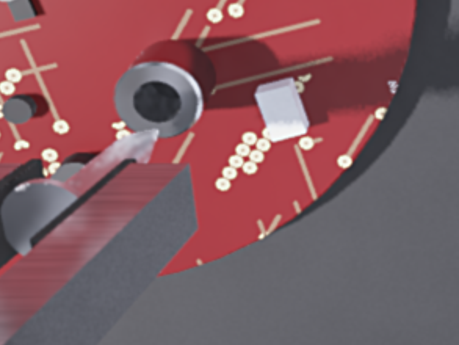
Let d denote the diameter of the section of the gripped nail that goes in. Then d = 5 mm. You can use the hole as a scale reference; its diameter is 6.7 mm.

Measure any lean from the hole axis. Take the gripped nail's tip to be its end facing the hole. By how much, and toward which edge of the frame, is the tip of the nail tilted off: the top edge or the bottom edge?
2° toward the bottom edge
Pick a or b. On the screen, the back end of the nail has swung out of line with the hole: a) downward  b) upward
b
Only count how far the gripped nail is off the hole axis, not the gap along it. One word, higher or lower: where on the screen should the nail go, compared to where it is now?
higher
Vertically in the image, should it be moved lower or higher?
Higher
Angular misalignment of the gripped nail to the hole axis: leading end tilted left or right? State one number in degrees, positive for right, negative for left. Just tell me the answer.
10
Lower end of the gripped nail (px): (155, 131)
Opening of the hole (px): (157, 101)
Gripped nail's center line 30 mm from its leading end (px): (46, 223)
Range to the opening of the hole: 17.5 cm
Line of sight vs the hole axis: 25 degrees
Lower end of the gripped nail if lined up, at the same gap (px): (153, 108)
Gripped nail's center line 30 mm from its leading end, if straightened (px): (93, 228)
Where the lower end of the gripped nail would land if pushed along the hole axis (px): (159, 125)
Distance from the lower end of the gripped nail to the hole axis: 3.7 mm
